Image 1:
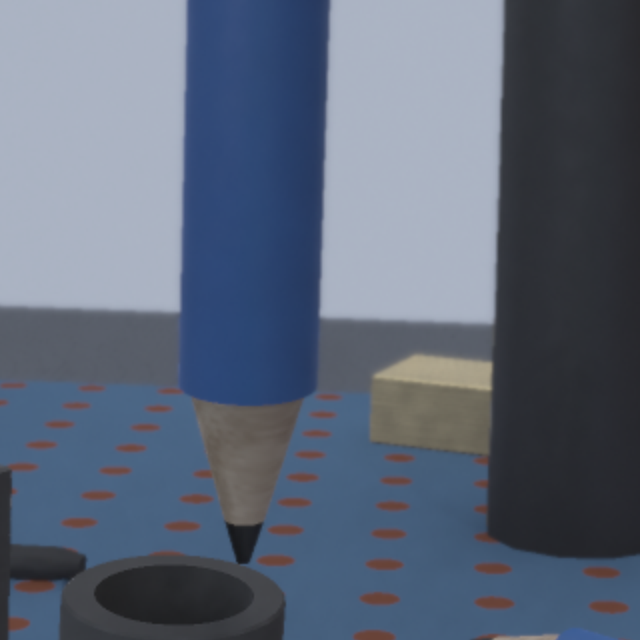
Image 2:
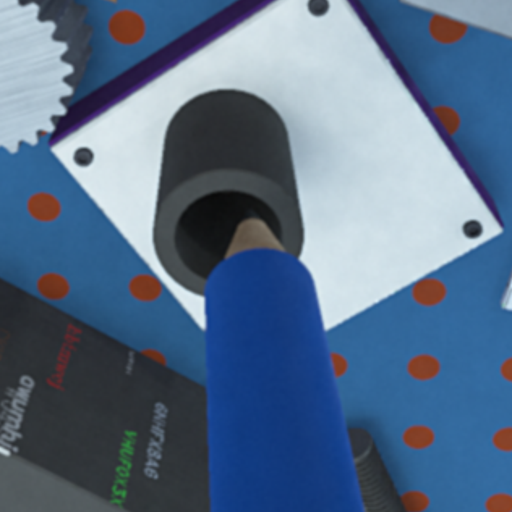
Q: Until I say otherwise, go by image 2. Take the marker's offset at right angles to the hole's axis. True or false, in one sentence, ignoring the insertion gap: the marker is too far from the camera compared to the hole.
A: False, it is not too far from the camera.
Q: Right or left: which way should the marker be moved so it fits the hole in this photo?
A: left
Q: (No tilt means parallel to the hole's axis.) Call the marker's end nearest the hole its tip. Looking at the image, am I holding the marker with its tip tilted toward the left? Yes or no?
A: Yes
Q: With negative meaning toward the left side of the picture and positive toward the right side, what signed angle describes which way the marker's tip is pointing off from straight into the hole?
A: -2°
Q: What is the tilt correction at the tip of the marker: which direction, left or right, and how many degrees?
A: Right, 2°
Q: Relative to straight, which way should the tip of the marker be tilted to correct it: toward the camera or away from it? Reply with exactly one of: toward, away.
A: away
